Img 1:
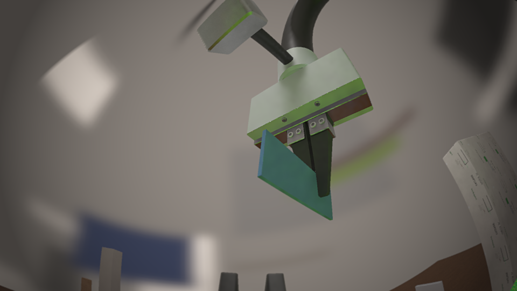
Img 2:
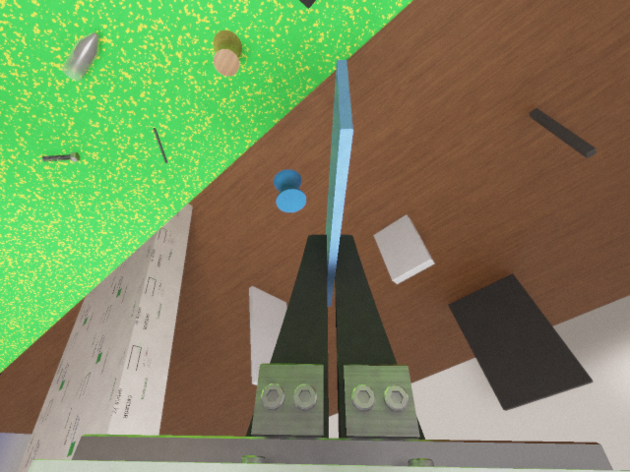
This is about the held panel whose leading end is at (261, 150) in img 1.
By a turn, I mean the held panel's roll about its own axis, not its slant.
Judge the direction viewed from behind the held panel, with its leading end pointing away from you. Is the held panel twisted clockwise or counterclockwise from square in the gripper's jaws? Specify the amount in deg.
0°
